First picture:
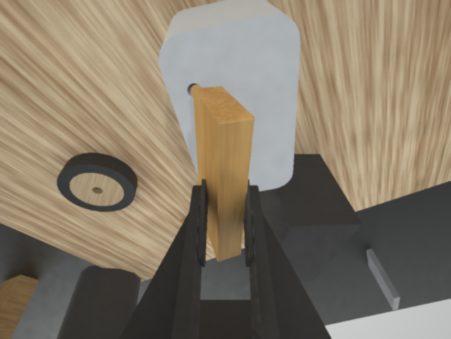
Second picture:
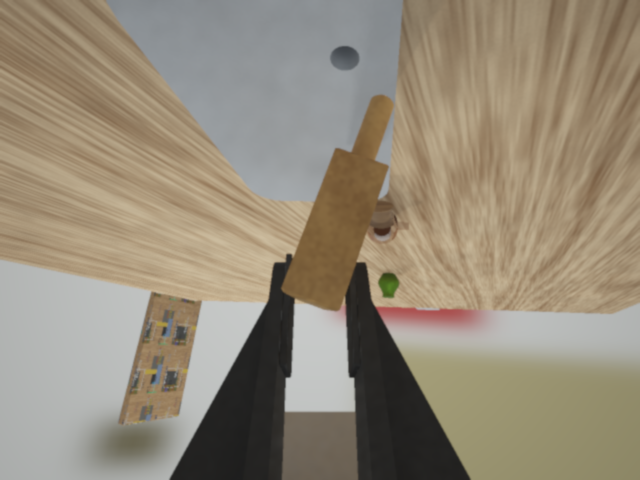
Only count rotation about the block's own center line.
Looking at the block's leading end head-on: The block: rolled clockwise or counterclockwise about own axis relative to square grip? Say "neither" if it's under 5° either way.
neither

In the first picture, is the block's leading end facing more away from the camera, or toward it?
away

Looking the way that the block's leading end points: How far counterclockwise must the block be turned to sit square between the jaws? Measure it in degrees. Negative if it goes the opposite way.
+1.3
